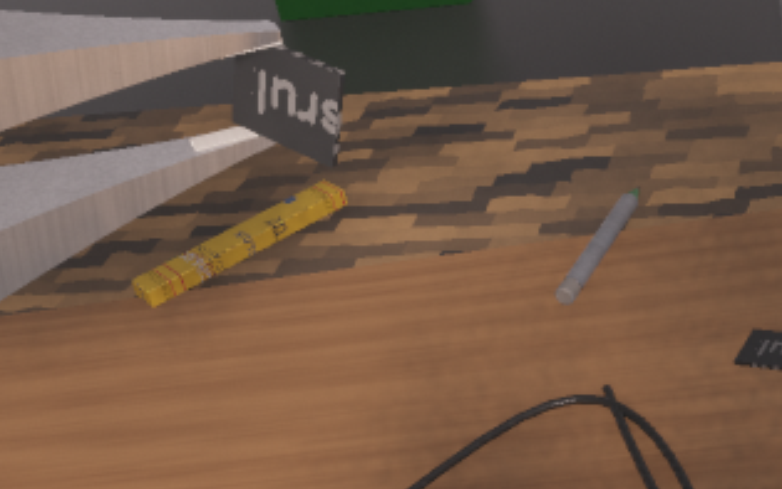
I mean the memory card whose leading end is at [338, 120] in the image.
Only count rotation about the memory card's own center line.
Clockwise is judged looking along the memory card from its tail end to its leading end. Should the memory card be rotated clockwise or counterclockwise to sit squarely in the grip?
Clockwise
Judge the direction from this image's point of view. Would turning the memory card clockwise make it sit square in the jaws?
No
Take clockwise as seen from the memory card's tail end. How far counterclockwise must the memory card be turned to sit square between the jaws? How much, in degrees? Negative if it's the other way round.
-11
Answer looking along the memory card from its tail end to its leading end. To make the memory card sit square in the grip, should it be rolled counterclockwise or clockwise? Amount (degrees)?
11° clockwise
